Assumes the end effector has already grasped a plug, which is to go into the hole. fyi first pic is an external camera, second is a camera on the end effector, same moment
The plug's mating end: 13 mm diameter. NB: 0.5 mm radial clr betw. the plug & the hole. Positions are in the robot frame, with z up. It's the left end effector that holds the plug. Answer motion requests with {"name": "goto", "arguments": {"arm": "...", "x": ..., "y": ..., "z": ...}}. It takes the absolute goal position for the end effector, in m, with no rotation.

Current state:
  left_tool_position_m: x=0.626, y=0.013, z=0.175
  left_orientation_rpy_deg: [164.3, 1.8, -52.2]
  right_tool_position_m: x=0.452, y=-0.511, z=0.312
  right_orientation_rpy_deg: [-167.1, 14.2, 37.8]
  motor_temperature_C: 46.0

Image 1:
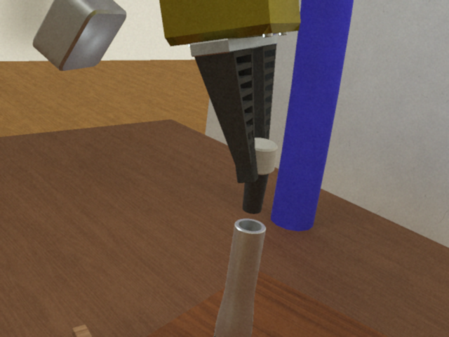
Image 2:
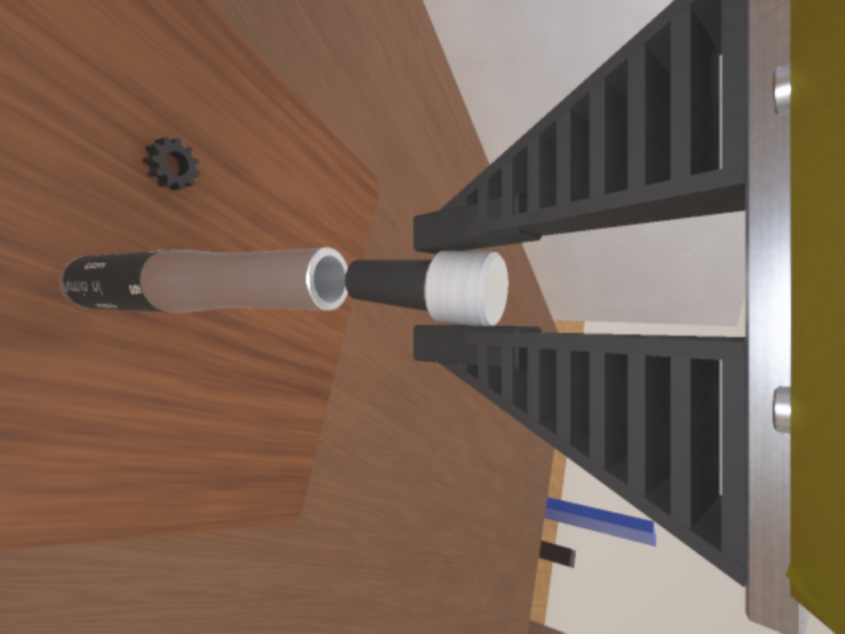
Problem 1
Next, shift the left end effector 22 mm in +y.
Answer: {"name": "goto", "arguments": {"arm": "left", "x": 0.626, "y": 0.035, "z": 0.175}}
